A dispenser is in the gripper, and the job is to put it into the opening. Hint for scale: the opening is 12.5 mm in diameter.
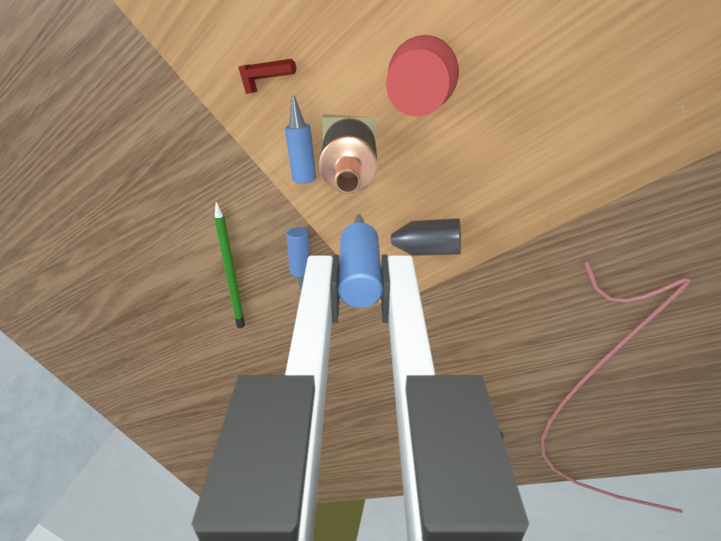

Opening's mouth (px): [347, 181]
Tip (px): [358, 215]
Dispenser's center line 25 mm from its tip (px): [359, 243]
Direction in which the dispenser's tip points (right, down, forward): [-0.01, -0.61, 0.79]
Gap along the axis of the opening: 35.1 mm
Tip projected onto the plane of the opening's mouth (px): [358, 187]
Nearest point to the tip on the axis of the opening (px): [346, 209]

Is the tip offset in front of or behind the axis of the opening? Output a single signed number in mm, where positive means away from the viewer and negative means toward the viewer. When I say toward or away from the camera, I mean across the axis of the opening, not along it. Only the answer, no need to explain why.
3.2

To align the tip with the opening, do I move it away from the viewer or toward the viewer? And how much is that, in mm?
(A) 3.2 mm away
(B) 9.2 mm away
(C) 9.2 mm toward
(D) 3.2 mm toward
D

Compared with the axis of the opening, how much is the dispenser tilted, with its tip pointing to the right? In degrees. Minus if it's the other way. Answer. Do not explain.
-0.7

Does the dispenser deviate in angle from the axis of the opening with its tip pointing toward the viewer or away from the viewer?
Toward
